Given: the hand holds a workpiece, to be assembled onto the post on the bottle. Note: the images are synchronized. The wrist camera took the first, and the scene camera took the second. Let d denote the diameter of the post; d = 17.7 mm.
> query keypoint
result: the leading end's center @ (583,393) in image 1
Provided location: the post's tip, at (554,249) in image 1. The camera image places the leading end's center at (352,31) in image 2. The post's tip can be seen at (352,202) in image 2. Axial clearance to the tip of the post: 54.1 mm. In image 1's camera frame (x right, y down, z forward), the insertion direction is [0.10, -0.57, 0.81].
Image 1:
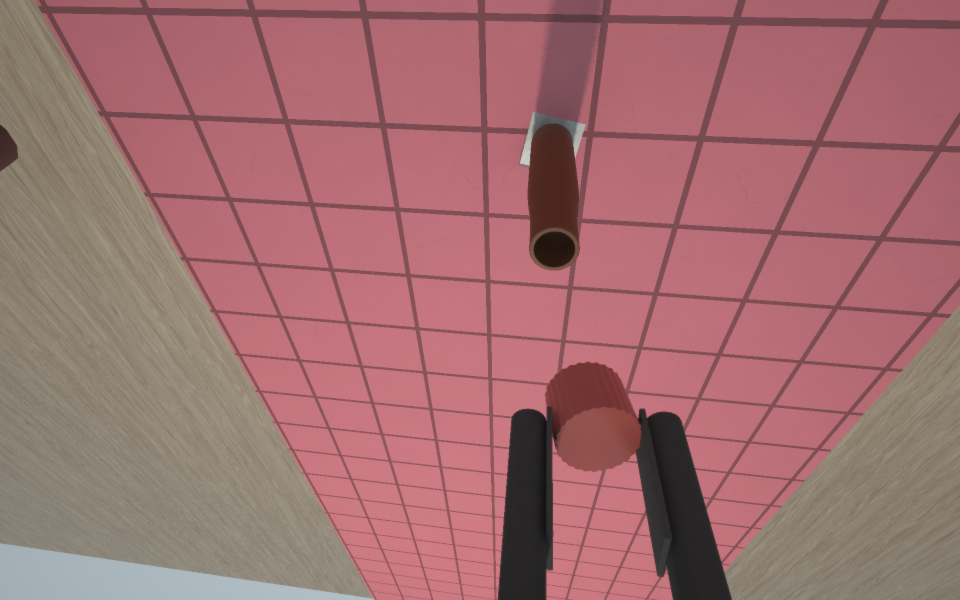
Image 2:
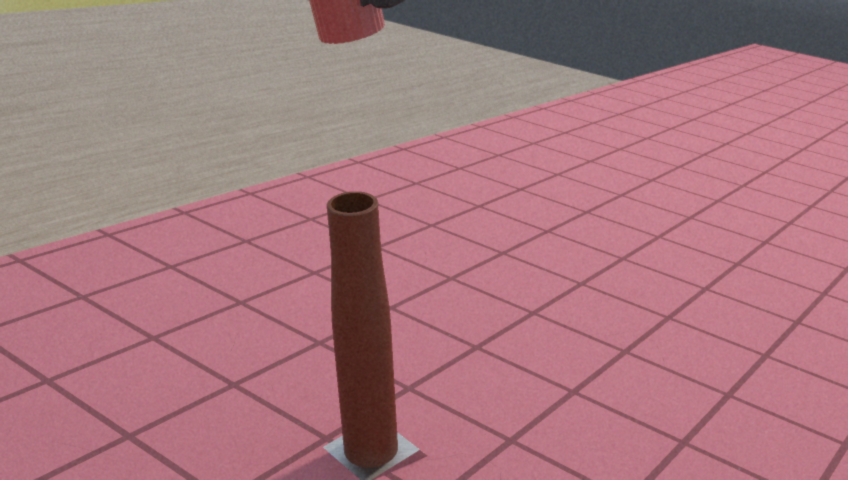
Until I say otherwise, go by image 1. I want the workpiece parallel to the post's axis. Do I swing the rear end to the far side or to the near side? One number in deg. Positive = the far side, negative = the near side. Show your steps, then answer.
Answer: If it were straight, the workpiece would be seen about 45° from end-on
It's seen about 41° from end-on
Its rear end leans 45 - 41 = 4° to the near side, so its leading end points to the far side
Answer: 4

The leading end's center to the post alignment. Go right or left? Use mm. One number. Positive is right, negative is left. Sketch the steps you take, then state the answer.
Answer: Leading end at (583,393), post at (554,249)
Gap along the axis ≈ 54.1 mm
Pushed straight on, it lands at (575,287)
Its miss has a component of 19.1 px right
Scale that way ≈ 2.82 px/mm
Offset = 19.1 / 2.82 = 6.8 mm
Answer: -6.8

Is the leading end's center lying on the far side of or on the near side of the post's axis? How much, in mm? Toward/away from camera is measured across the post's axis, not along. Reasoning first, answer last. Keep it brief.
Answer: Image 1: leading end at (583,393), post at (554,249)
Image 2: leading end at (352,31), post at (352,202)
Let g be the gap along the axis, d the offset away from image 1's camera, and s the offset to the right in image 1
s ≈ 6.8 mm
In image 1 it looks 40.8 mm out along the axis: 0.49 g + 0.87 d - 0.03 s = 40.8
In image 2 it looks 56.0 mm out along the axis: 0.89 g + 0.38 d + 0.27 s = 56.0
Solving: g = 53.6 mm, d = 16.9 mm
Answer: 16.9 mm to the far side

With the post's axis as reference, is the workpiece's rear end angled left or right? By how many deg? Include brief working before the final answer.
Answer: Leading end at (583,393)
10 mm back along its center line: (591,417)
If it were straight, that would be at (585,420)
The difference has a component of 5.6 px right
At about 3.81 px/mm, that's 5.6 / 3.81 = 1.5 mm
Its rear end leans asin(1.5 / 10) = 9° that way, so its leading end points left
Answer: 9 degrees right

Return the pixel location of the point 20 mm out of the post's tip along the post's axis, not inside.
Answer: (555,280)

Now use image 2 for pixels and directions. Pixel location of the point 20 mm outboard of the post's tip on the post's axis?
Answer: (348,149)

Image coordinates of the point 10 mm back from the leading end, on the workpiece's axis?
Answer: (344,1)

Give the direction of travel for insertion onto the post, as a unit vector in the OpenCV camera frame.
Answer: [0.03, 0.86, 0.50]

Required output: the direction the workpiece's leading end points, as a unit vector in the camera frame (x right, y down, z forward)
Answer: [0.20, 0.85, 0.49]

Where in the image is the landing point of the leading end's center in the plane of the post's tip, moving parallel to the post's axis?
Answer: (362,179)
